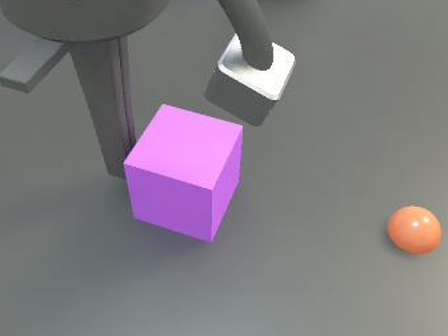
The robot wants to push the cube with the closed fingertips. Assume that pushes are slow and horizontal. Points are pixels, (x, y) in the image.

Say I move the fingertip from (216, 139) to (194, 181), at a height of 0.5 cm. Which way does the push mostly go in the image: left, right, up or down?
down

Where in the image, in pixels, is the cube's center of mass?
(187, 173)

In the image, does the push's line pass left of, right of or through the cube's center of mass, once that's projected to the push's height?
Through it

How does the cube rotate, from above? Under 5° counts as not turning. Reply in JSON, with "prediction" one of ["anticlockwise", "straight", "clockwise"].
{"prediction": "straight"}
